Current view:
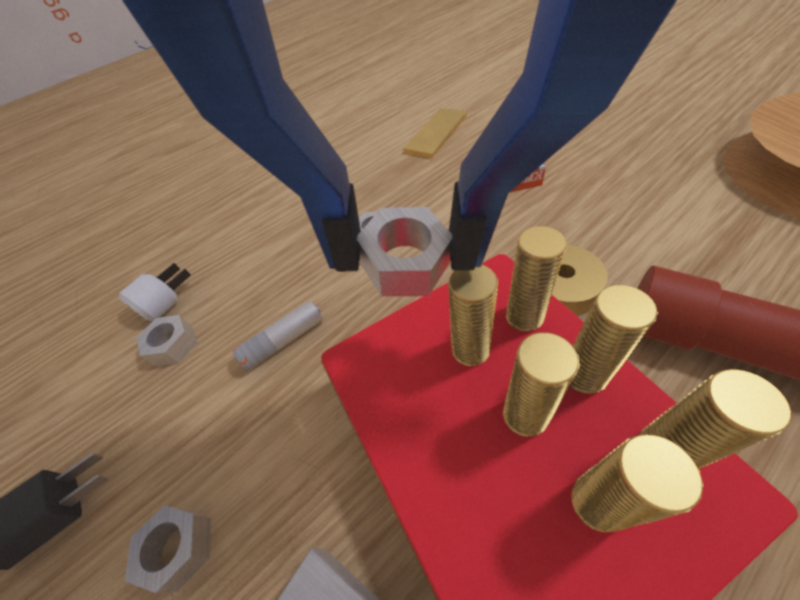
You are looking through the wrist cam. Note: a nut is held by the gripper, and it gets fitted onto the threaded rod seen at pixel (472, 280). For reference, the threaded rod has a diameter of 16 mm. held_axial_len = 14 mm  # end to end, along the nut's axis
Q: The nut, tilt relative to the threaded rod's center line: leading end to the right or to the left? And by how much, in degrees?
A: 7 degrees left
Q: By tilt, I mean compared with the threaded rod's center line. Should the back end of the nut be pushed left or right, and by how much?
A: Left, 7°
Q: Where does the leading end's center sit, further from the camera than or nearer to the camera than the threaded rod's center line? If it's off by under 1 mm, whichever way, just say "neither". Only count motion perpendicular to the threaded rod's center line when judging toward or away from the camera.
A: further
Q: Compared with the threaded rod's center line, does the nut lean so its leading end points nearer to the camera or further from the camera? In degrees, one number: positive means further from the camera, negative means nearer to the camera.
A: +4
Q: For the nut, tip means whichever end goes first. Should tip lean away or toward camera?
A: toward
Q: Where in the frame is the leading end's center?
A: [404, 264]
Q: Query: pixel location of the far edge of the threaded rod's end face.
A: [470, 263]
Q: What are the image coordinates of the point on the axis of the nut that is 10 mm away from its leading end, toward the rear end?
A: [404, 244]
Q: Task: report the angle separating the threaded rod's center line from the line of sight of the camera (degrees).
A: 39
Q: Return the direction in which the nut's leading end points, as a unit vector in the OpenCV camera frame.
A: [0.03, 0.56, 0.83]
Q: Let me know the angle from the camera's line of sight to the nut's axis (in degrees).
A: 38
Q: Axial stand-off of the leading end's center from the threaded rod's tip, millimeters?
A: 2.7 mm
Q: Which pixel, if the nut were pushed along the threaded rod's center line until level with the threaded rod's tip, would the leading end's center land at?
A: [405, 270]
